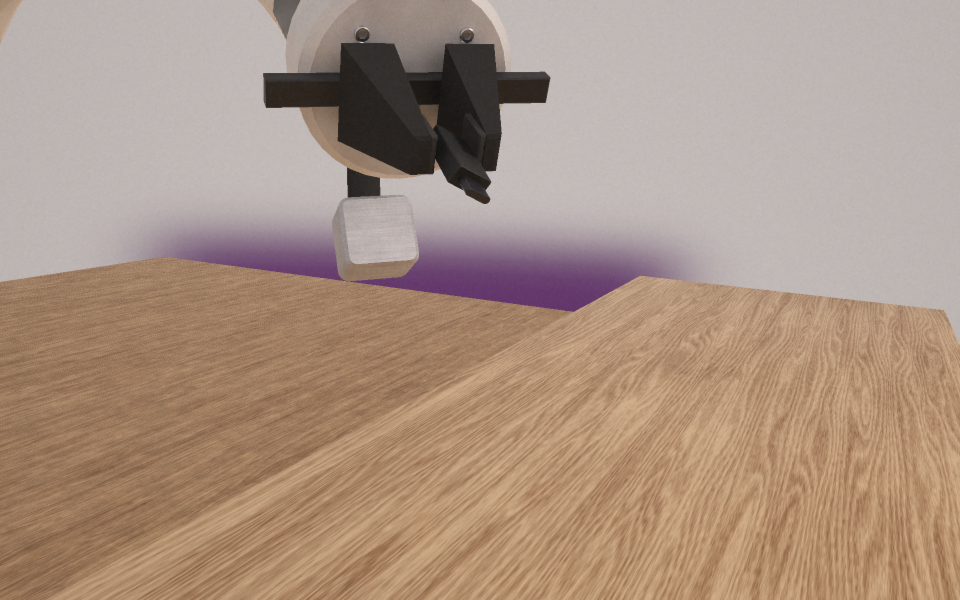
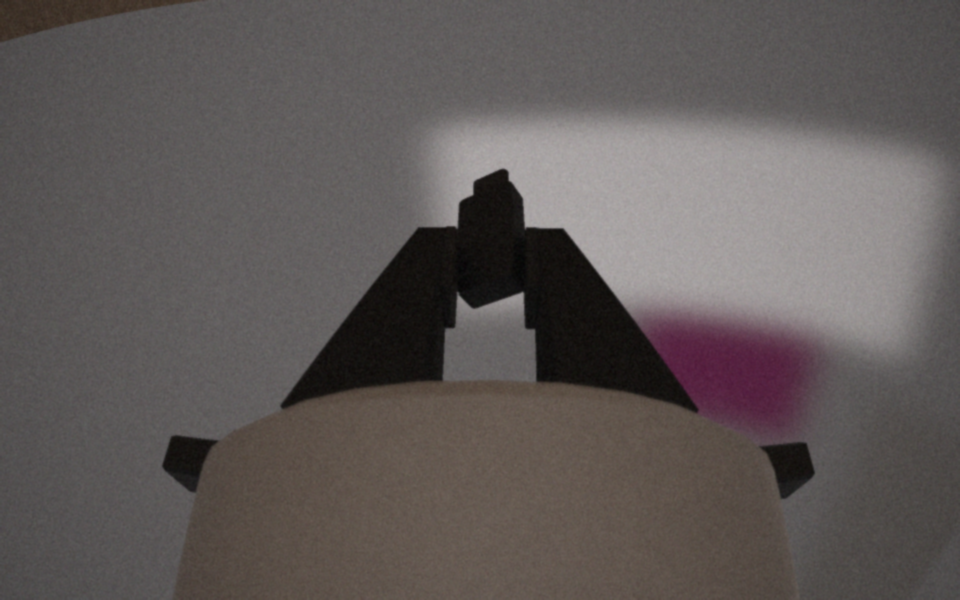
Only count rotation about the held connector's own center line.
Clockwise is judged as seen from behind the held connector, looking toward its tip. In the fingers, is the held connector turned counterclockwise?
Yes

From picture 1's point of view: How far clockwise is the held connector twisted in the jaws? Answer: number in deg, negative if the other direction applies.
30

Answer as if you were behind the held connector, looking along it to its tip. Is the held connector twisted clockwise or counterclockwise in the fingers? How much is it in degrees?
Counterclockwise, 30°

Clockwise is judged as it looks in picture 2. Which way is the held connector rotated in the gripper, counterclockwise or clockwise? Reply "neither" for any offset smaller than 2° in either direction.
Counterclockwise
